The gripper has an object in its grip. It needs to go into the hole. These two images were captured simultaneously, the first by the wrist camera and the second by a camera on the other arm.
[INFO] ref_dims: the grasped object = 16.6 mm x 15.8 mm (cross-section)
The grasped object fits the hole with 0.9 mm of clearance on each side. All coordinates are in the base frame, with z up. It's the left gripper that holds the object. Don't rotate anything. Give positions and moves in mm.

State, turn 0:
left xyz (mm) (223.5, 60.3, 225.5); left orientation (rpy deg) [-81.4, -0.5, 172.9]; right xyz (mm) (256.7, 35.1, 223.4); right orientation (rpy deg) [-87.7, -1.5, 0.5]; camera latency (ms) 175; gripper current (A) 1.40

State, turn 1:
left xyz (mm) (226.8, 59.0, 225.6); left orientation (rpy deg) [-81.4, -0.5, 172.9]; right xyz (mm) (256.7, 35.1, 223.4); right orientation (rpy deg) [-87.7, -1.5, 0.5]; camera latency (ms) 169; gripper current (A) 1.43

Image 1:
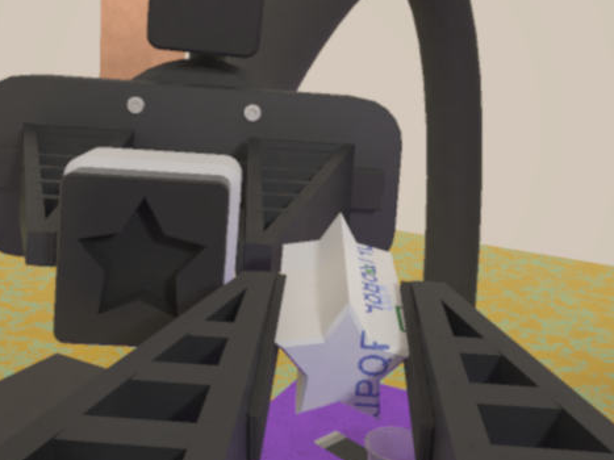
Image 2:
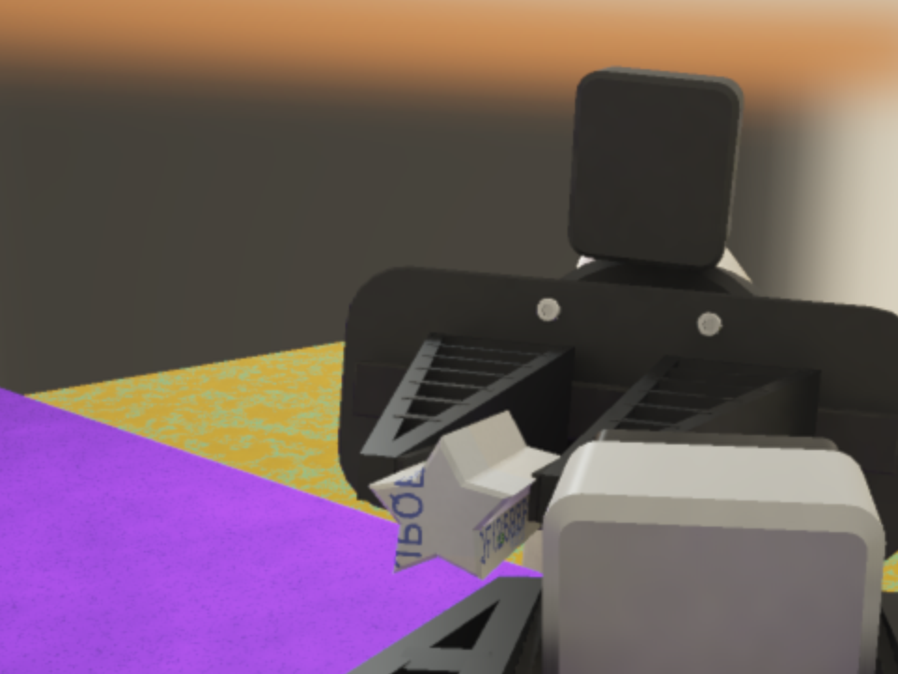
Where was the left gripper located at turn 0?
(223.5, 60.3, 225.5)

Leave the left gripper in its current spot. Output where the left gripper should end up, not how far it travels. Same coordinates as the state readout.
(226.8, 59.0, 225.6)
